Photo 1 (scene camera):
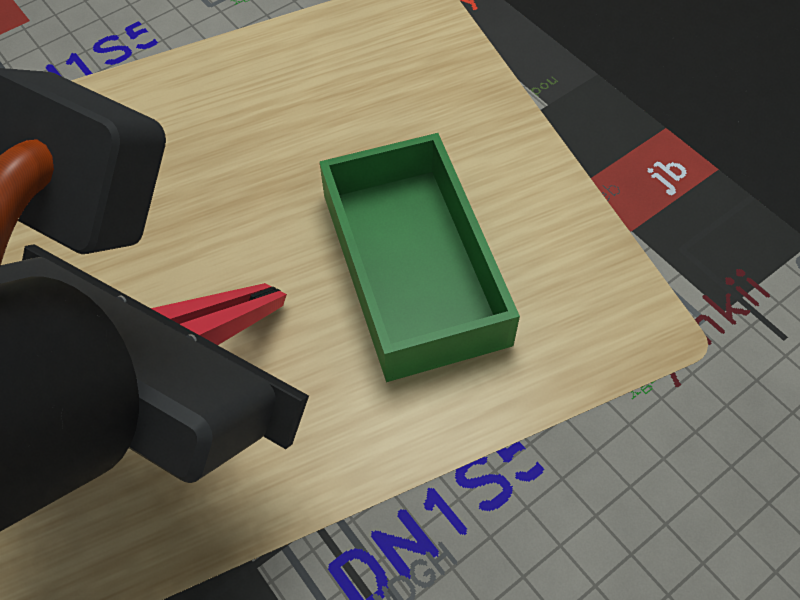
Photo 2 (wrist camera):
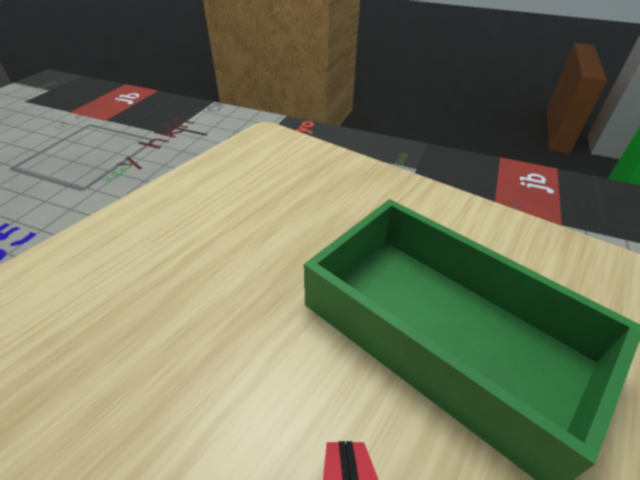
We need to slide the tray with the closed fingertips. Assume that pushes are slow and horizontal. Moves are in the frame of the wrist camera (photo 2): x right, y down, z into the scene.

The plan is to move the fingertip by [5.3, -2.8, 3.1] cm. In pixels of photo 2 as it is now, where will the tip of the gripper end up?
[466, 342]

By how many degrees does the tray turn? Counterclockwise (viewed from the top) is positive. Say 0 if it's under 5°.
21

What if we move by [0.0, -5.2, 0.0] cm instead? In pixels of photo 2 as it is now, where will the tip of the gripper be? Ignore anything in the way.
[345, 295]

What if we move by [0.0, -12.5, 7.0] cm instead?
[336, 133]

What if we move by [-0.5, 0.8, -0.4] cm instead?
[331, 479]
